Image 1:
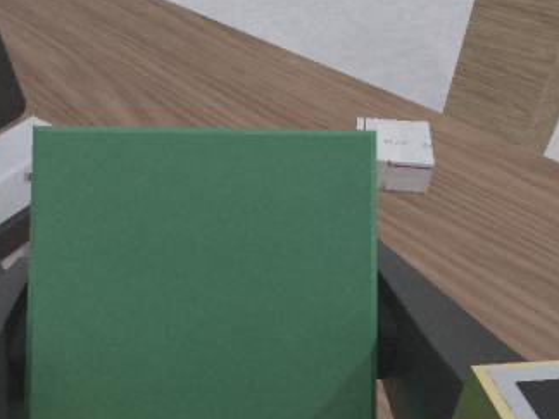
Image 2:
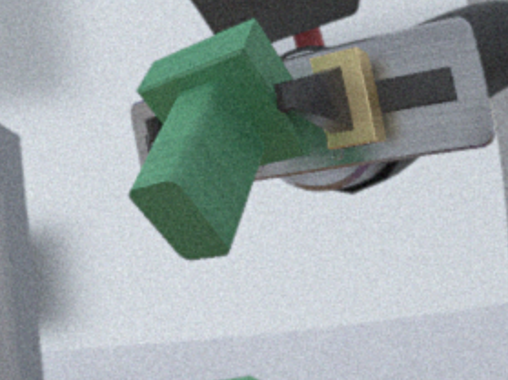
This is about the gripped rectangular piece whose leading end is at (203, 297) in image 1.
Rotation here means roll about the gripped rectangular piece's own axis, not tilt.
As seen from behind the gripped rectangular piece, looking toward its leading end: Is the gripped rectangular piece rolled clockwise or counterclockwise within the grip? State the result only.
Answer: clockwise

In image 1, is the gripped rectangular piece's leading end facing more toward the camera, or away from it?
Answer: away

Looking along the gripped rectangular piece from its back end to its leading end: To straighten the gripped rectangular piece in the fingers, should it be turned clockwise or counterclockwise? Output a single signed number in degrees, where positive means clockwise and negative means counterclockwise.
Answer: -4
